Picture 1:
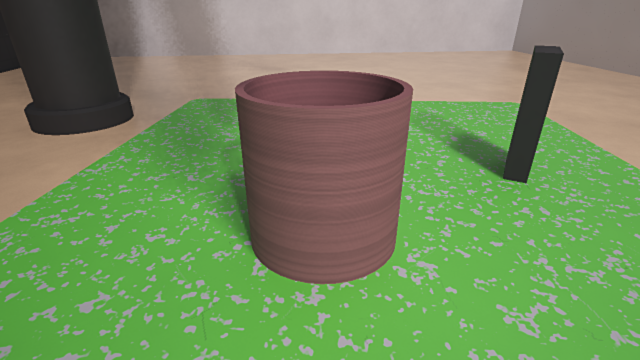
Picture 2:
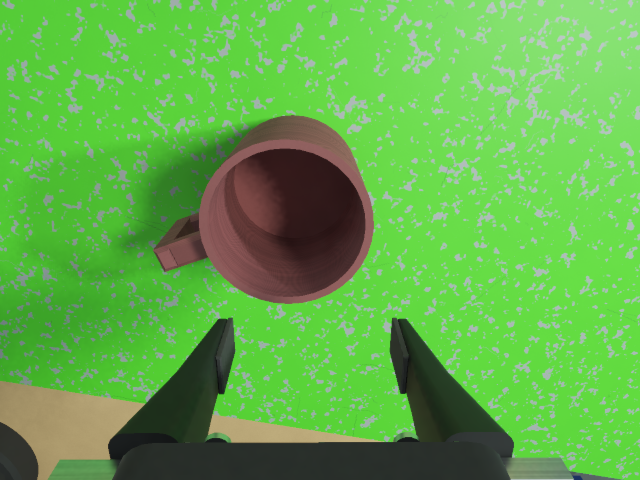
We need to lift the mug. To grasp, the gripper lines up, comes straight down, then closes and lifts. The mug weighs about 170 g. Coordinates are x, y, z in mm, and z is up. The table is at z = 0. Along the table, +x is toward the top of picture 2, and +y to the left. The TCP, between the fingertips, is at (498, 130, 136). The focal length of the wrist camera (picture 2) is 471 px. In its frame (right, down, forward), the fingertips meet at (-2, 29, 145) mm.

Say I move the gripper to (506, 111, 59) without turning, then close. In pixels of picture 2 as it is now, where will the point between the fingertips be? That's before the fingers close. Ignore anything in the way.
(353, 224)

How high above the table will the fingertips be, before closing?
59 mm

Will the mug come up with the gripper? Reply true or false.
true

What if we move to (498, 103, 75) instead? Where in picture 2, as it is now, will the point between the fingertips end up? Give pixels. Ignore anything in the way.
(375, 254)

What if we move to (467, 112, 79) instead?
(353, 321)
